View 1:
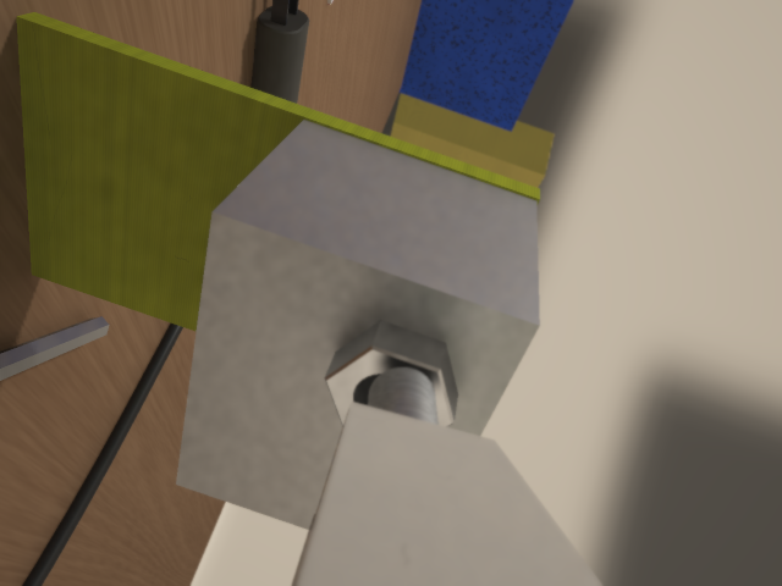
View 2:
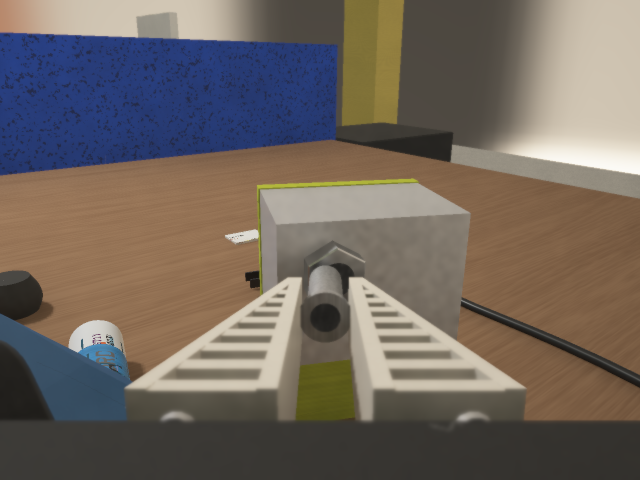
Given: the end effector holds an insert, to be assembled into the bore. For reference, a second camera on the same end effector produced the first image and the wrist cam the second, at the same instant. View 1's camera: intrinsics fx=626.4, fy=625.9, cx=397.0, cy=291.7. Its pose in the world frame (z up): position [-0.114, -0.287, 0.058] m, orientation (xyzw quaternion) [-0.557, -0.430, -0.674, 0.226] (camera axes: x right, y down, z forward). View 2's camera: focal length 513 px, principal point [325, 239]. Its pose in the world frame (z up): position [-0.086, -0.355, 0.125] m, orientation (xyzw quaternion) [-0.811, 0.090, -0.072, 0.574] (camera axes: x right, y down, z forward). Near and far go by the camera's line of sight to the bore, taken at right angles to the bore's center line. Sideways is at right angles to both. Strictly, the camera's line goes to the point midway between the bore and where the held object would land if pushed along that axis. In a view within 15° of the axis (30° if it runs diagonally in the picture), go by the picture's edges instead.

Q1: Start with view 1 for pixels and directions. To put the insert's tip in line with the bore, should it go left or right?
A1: left
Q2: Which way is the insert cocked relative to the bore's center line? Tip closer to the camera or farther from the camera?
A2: farther
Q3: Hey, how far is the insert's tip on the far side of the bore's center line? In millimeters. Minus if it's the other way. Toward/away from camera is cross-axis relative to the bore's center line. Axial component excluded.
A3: -4.2
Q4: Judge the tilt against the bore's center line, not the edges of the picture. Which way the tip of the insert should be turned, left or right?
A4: It should be turned to the right.
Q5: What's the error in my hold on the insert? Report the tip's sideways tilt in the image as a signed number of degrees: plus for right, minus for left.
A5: -8°
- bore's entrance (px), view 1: [388, 402]
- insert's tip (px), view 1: [402, 396]
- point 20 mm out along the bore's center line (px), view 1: [358, 513]
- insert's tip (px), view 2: [325, 280]
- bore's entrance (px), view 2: [337, 279]
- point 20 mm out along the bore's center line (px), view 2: [356, 310]
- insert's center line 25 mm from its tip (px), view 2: [325, 311]
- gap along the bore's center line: 2.6 mm
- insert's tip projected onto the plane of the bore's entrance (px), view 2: [323, 277]
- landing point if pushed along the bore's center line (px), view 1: [405, 384]
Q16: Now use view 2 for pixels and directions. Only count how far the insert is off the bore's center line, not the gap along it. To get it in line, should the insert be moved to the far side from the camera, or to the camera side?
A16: To the far side from the camera, 3.2 mm.
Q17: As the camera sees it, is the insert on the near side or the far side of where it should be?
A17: the near side
